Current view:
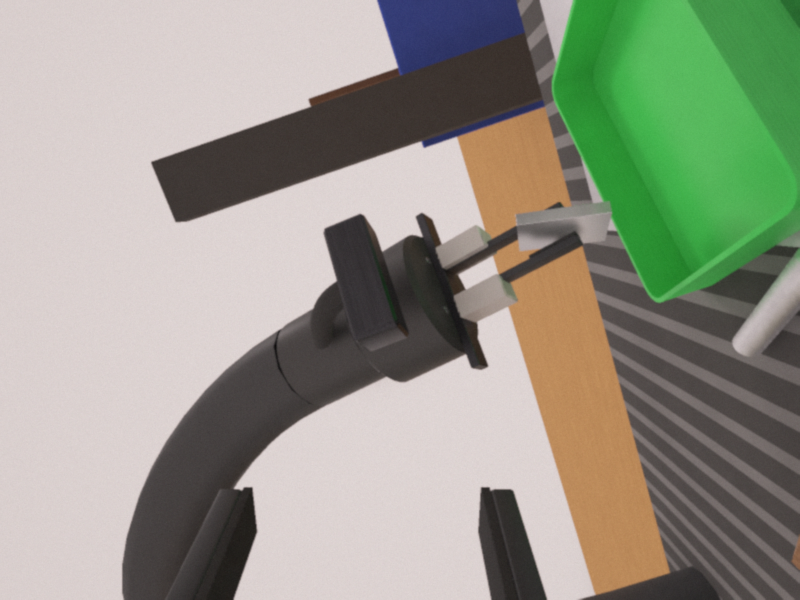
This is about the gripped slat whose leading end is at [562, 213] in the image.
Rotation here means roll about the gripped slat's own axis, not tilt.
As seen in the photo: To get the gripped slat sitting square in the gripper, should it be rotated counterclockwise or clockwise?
counterclockwise
